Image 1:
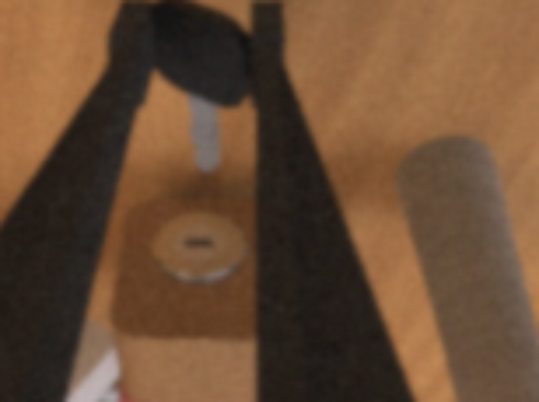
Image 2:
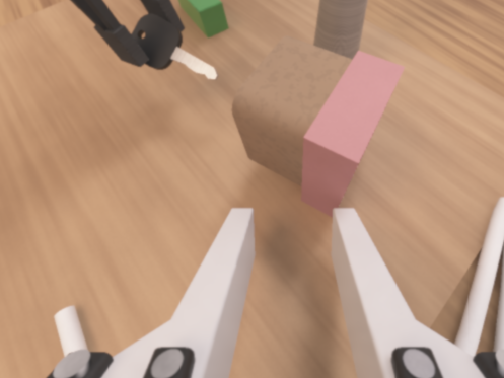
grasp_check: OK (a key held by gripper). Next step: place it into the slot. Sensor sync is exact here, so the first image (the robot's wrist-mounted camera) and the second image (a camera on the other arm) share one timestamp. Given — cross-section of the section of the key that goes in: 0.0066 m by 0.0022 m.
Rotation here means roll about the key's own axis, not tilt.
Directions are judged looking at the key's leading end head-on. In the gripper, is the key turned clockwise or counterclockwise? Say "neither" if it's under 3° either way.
counterclockwise

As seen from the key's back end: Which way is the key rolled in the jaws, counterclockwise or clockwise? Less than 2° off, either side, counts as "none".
clockwise

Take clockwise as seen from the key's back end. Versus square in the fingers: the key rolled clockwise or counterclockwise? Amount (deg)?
30° clockwise

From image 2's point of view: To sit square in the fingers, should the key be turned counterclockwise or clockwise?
clockwise
